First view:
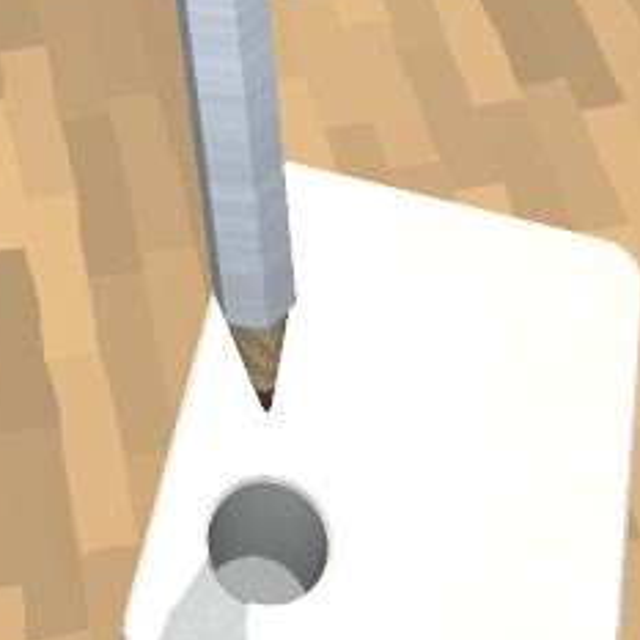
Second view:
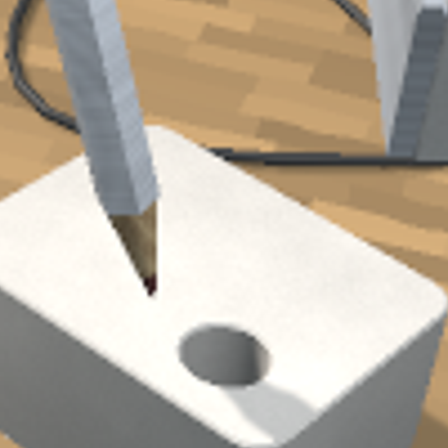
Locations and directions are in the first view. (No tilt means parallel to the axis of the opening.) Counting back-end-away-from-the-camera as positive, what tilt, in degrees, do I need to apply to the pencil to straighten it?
-13 degrees
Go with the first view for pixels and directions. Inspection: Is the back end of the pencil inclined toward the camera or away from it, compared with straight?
The back end is inclined 13° away from the camera.
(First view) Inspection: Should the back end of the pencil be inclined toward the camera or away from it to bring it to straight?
The back end should be inclined 13° toward the camera.
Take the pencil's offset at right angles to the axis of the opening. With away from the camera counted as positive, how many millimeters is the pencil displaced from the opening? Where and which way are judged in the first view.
15 mm
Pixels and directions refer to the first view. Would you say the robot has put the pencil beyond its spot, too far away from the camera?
Yes
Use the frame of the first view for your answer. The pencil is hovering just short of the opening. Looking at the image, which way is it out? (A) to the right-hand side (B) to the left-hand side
B
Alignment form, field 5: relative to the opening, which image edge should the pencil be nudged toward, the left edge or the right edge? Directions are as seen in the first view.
Right edge
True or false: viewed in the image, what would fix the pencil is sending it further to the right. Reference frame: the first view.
True
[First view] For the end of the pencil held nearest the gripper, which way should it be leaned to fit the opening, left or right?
right
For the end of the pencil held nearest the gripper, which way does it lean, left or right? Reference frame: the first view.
left
